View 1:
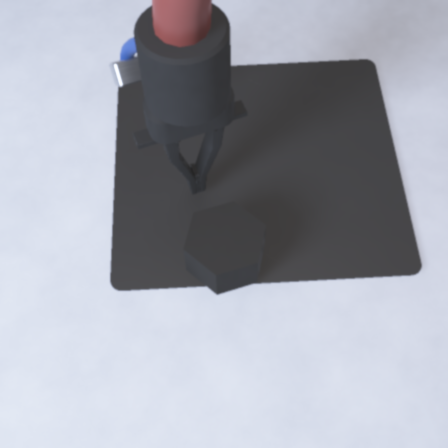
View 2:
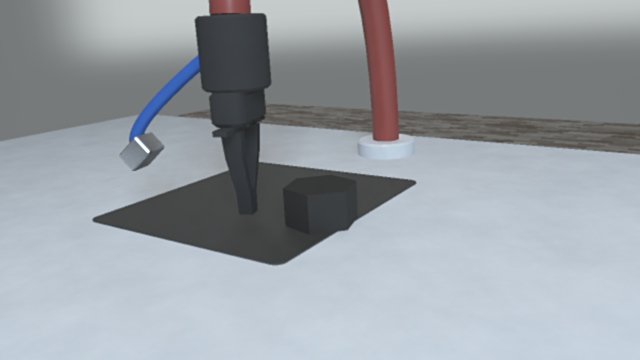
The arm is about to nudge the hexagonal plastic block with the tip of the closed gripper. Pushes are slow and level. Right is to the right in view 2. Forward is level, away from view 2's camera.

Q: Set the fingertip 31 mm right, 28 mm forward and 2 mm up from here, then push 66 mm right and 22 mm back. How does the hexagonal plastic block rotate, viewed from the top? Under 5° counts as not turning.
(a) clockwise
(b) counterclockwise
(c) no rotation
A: a
